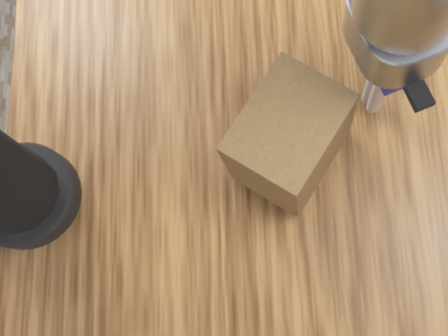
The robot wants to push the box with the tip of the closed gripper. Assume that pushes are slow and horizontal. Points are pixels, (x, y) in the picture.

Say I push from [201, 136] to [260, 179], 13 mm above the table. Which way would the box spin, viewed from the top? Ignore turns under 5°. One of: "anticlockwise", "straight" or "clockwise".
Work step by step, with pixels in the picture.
In the picture, it goes mostly right.
The center of mass is at [290, 140]. Projected to the push's height, it's at [291, 151].
The push's line passes below the center of mass.
Pushing right, below the center of mass, turns it counterclockwise.
Answer: anticlockwise
